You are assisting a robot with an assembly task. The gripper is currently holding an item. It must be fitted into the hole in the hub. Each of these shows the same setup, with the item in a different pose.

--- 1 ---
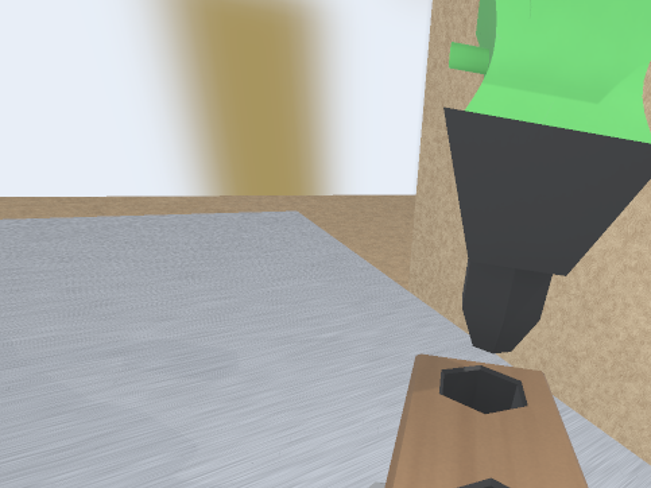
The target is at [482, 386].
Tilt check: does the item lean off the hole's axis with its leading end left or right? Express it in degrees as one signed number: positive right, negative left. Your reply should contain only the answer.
0

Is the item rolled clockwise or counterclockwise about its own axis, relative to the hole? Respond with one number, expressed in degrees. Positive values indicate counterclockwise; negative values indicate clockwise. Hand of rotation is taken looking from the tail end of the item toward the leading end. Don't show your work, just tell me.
0

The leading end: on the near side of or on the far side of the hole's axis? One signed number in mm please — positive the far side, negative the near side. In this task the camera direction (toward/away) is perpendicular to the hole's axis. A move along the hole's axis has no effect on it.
1

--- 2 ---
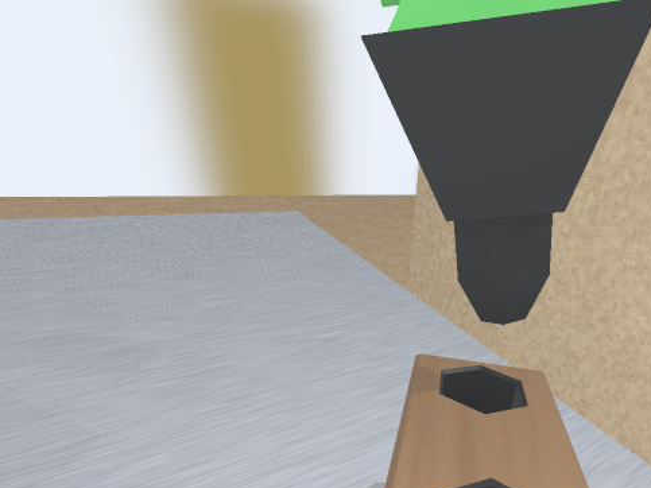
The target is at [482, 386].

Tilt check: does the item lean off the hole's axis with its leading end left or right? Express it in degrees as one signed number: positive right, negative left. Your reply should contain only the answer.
13

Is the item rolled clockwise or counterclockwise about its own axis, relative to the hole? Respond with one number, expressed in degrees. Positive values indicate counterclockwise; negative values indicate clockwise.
-3

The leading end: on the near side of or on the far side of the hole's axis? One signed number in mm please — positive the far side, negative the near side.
-7

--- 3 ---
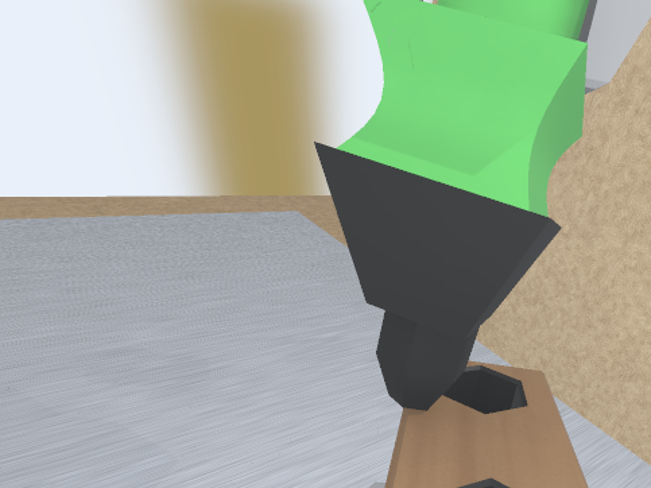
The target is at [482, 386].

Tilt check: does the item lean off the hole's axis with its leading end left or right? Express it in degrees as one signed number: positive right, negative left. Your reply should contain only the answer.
-8

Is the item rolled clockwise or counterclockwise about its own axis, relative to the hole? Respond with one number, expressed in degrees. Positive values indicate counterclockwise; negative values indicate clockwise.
-17

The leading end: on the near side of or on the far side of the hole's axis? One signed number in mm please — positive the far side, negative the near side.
-14

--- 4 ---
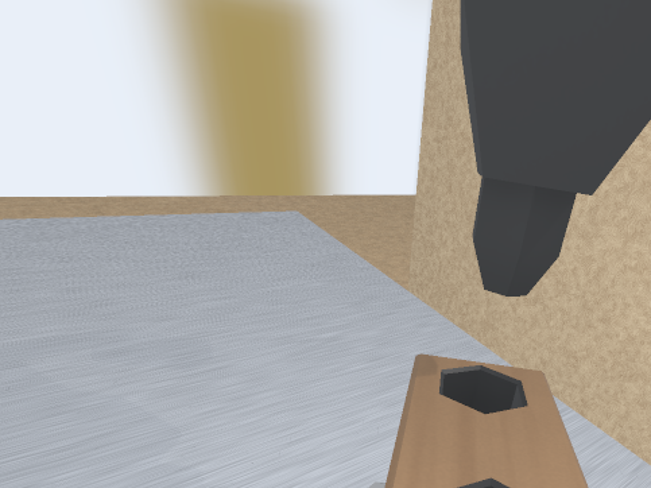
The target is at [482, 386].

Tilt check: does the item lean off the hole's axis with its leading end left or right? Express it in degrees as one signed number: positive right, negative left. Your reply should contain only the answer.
0

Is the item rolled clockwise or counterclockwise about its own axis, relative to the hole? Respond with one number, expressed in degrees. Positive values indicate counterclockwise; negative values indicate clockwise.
0

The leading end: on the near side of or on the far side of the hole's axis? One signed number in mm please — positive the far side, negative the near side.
0

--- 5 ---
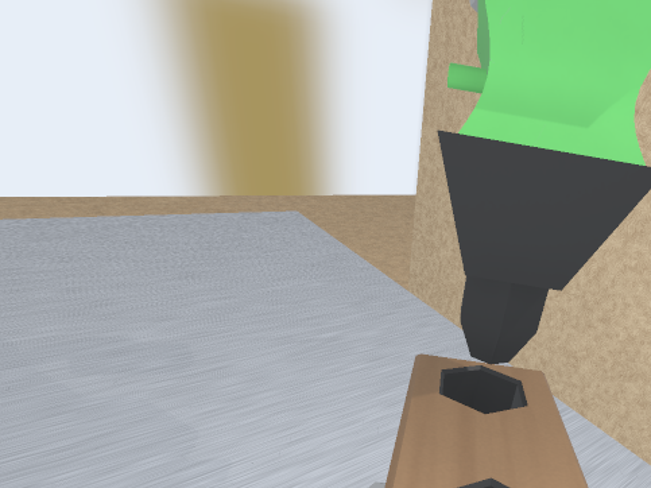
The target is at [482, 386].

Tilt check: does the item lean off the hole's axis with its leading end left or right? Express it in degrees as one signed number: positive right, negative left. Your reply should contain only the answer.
0

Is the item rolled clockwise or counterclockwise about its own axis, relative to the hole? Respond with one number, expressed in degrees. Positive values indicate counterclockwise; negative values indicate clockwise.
-2

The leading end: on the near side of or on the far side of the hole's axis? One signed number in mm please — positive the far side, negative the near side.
0

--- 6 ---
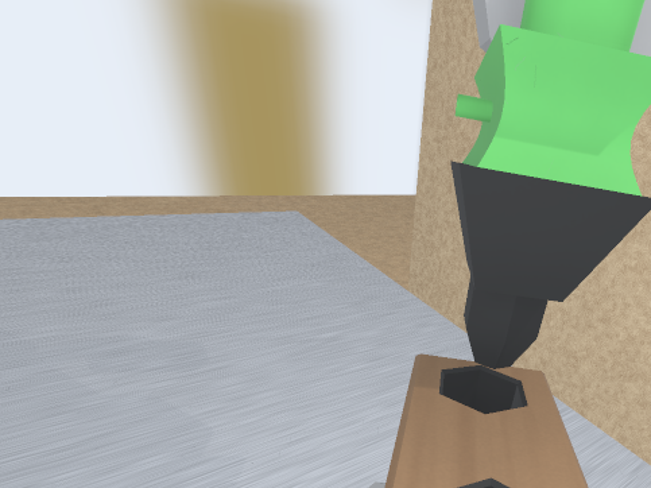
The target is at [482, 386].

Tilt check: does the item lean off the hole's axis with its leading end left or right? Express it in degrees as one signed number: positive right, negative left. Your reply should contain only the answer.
0

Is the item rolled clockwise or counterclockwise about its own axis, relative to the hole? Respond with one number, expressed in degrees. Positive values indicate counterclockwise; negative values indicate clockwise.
3

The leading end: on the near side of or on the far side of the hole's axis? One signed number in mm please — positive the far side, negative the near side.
6

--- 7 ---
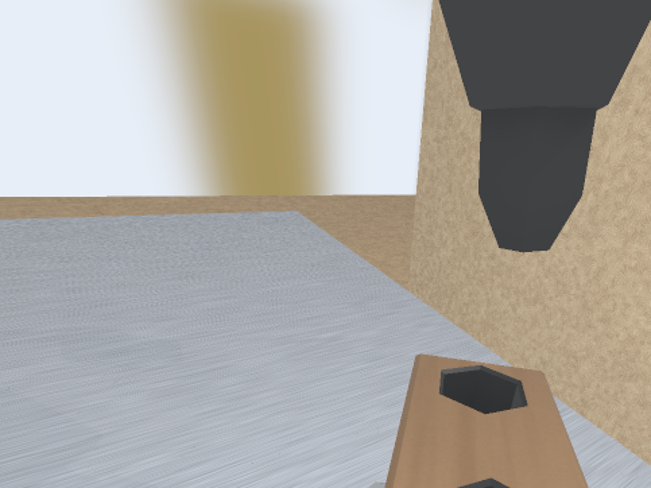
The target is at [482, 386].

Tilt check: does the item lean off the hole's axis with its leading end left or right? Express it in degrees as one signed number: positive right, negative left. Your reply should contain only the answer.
8

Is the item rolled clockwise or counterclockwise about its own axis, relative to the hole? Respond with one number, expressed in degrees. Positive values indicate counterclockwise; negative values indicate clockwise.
-10

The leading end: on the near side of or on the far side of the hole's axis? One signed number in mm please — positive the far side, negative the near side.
-7

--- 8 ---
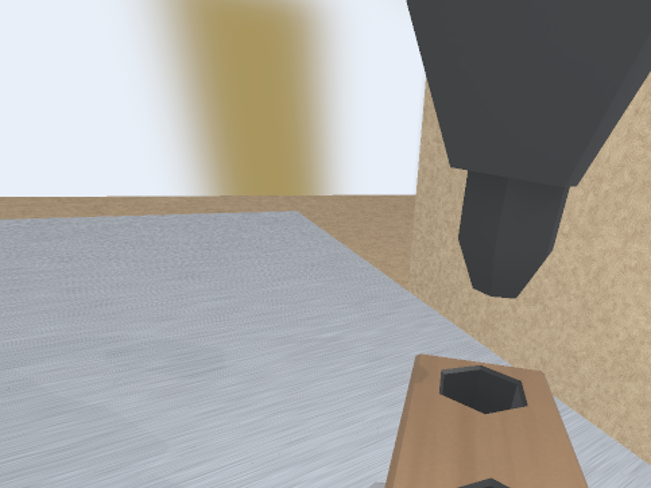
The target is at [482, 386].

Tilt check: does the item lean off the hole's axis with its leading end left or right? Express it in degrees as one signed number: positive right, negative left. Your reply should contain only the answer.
0

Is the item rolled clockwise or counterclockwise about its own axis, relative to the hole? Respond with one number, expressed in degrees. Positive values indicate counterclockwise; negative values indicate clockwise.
-19

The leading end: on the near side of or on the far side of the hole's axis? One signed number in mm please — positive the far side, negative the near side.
-5
